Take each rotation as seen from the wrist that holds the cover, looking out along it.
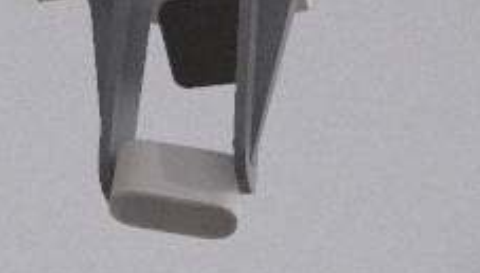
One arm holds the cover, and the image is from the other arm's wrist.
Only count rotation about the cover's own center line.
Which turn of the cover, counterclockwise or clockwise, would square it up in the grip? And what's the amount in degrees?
clockwise, 19.9°
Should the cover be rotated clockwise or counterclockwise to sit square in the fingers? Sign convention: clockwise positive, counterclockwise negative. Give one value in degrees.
19.9
